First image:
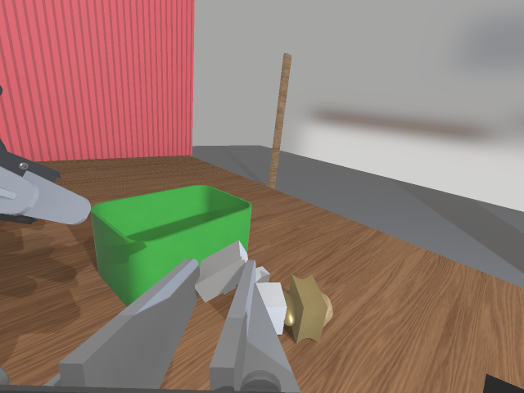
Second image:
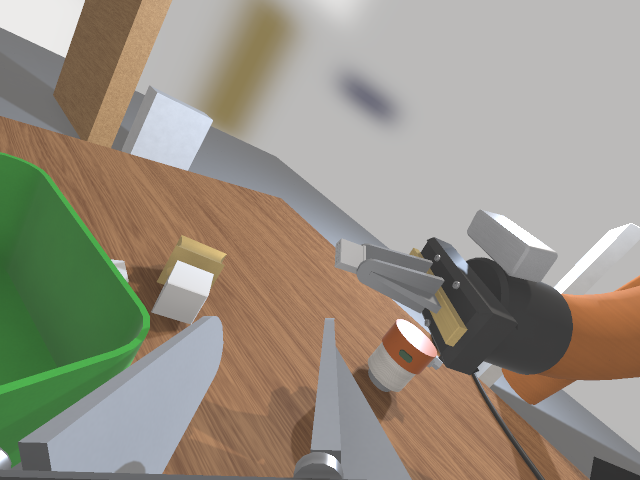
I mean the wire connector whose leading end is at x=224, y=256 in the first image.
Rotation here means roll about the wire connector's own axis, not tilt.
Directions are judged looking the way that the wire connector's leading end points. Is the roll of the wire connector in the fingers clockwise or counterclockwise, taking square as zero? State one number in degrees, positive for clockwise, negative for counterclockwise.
-28
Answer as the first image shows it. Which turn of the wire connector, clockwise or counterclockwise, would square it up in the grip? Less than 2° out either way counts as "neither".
clockwise
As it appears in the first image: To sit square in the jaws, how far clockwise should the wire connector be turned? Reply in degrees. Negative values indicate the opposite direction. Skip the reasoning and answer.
+28
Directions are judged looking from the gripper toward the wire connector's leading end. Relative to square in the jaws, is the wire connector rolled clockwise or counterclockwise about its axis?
counterclockwise
